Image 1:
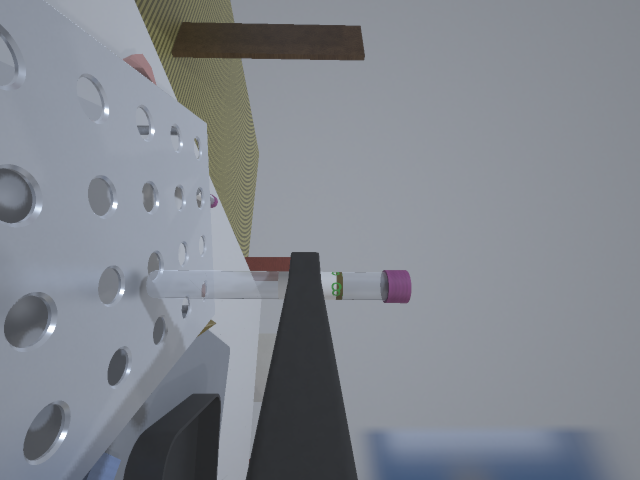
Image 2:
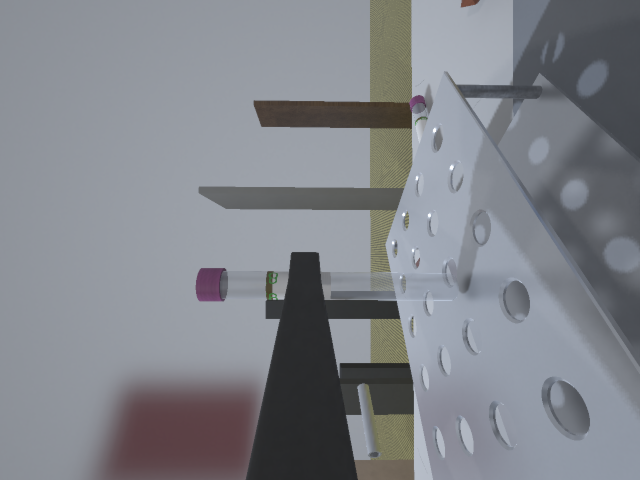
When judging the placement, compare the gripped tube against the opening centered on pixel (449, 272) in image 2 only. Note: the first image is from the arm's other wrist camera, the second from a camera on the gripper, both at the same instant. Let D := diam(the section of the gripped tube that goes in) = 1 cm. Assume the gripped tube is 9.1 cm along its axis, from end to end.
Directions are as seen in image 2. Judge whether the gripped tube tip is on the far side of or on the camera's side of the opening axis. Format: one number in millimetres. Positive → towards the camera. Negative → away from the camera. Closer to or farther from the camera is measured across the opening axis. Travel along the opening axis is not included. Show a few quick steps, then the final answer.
Image 2: tip at x=452, y=287, opening at x=449, y=272
Image 1: tip at x=152, y=283, opening at x=156, y=266
Let g be the gap along the axis, d the offset away from image 2's camera, and s the offset downward in image 2
s ≈ 5.6 mm
In image 2 it looks -1.0 mm out along the axis: 0.9 g + 0.43 d - 0.01 s = -1.0
In image 1 it looks 6.2 mm across the axis (down is positive): -0.95 d - 0.32 s = 6.2
Solving: g = 3.0 mm, d = -8.4 mm
Final answer: 8.4
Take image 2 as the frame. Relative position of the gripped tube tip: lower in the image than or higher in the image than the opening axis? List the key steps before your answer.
Tip at x=452, y=287, opening at x=449, y=272
Gap along the axis ≈ 3.1 mm
Pushed straight in, it lands at x=460, y=287
Its miss has a component of 14.9 px down in the image
Scale that way ≈ 2.64 px/mm
Offset = 14.9 / 2.64 = 5.6 mm
Final answer: lower
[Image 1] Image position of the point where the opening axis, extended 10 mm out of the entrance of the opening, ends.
x=182, y=266
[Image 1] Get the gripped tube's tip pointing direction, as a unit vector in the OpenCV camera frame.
[-1.00, -0.01, -0.02]
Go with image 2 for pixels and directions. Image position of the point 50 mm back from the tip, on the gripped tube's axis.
x=316, y=285
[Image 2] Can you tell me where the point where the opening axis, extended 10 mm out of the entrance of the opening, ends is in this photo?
x=424, y=272
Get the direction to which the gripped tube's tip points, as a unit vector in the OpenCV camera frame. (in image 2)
[1.00, 0.01, 0.02]
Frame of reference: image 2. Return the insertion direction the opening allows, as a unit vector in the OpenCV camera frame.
[1.00, 0.00, 0.02]
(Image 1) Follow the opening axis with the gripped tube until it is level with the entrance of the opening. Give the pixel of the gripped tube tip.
x=144, y=283
